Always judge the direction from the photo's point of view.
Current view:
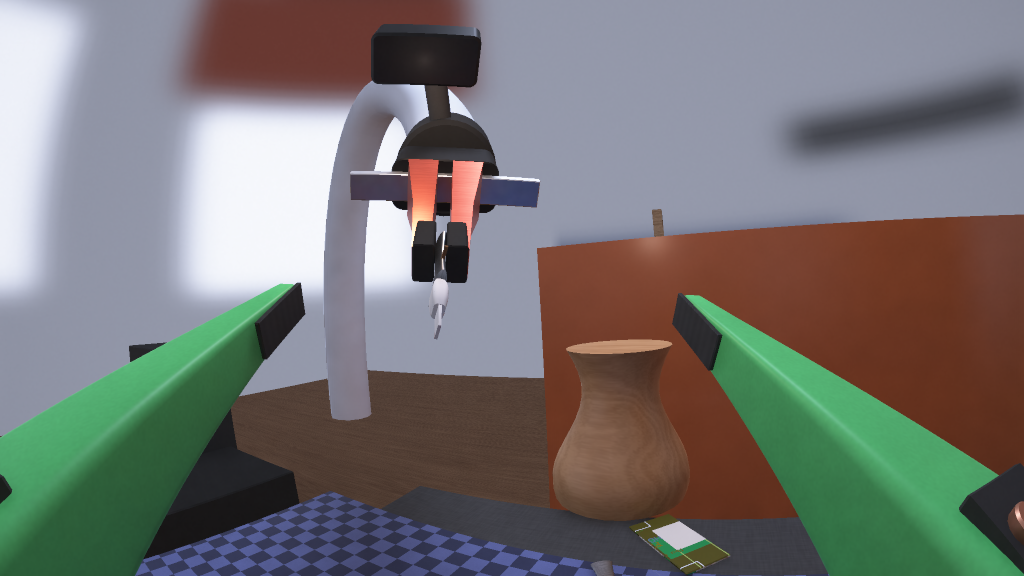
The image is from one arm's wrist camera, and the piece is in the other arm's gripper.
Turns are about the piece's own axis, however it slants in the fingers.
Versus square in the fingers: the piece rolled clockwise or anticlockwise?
clockwise
